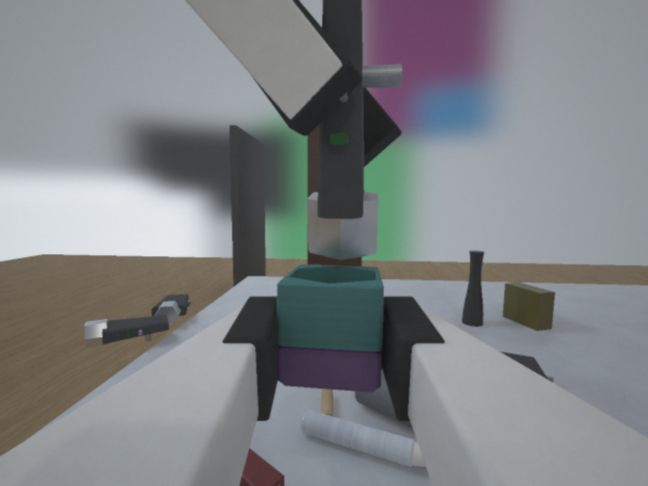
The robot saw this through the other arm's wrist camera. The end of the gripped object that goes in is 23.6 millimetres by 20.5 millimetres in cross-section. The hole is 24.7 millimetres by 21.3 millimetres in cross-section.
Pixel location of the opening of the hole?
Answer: (334, 273)

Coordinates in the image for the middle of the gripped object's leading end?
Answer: (343, 247)

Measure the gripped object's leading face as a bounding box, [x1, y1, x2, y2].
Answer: [310, 238, 374, 259]

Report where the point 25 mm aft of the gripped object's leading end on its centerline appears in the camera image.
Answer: (343, 166)

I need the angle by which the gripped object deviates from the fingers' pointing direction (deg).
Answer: 45

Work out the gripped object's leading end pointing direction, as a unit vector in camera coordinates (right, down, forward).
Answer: [0.01, 0.96, 0.29]

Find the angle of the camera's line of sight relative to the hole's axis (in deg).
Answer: 79

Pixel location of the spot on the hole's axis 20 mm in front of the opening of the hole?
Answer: (335, 196)

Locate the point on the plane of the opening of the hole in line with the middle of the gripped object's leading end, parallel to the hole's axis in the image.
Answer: (343, 262)

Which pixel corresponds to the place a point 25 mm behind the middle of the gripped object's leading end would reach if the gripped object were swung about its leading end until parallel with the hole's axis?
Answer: (345, 167)

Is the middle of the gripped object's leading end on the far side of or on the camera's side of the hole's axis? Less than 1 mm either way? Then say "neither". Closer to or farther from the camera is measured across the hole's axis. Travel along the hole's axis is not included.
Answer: far side

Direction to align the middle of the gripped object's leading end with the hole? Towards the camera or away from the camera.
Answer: towards

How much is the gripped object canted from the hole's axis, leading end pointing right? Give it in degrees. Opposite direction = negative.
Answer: 1

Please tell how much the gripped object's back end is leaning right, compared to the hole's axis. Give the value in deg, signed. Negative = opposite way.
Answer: -1

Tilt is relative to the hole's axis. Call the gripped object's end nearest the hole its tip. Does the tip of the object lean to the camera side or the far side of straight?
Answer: It leans to the far side, by 12°.

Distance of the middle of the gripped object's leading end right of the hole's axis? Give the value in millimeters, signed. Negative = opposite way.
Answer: 3

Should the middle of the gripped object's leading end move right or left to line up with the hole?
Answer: left

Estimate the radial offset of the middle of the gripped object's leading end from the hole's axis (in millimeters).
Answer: 19
